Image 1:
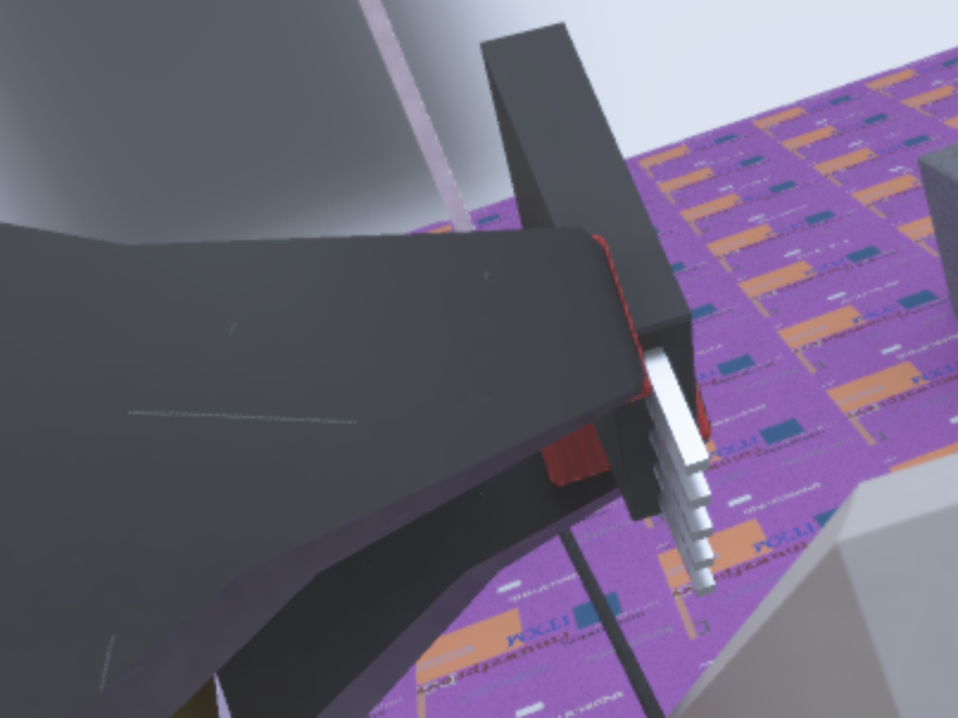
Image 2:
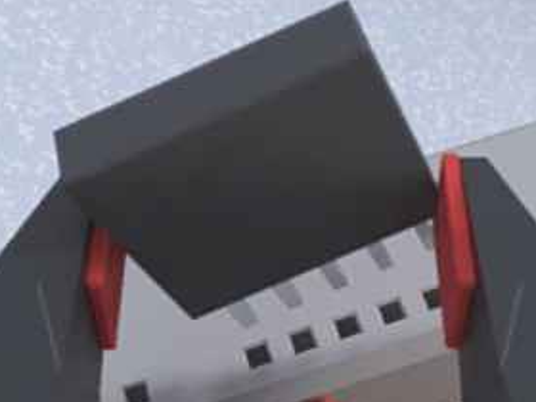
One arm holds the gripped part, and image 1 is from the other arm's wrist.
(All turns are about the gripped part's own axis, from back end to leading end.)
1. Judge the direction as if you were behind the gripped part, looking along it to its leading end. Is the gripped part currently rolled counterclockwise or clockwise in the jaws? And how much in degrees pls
15° counterclockwise

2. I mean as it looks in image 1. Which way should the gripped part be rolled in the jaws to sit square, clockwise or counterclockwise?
Counterclockwise

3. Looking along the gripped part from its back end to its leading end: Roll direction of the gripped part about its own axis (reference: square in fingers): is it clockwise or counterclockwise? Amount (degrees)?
15° counterclockwise

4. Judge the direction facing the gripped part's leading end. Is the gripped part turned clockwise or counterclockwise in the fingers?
Clockwise
